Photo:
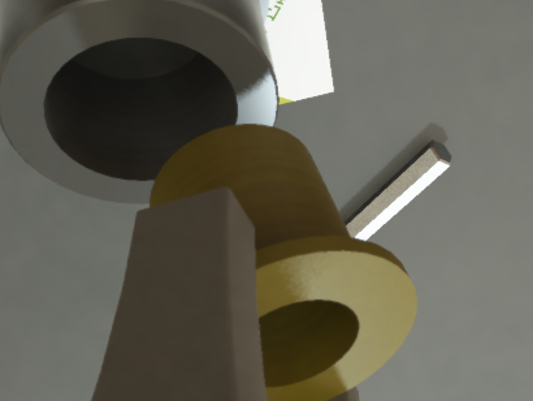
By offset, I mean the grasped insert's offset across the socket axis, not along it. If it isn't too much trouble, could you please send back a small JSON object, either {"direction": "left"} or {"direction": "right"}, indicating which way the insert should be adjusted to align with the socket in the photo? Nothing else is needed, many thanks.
{"direction": "left"}
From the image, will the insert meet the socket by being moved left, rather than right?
Yes
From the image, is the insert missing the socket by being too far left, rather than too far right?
No
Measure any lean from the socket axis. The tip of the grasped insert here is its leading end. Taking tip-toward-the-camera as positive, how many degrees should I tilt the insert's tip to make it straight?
8 degrees
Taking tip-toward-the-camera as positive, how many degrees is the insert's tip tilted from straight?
-8 degrees
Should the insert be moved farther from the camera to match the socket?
No
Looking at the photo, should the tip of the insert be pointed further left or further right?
It should be pointed further right.
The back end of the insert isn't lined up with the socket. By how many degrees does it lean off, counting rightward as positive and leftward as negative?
+8°
